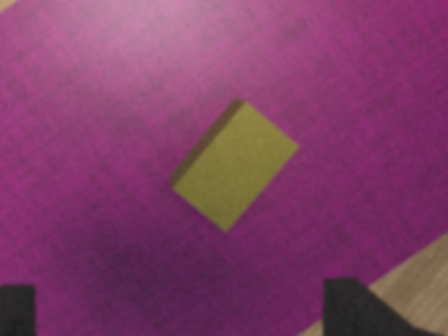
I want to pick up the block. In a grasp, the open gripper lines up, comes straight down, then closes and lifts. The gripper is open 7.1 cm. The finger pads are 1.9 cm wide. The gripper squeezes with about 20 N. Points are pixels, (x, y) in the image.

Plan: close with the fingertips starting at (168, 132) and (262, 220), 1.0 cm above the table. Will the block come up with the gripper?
Yes
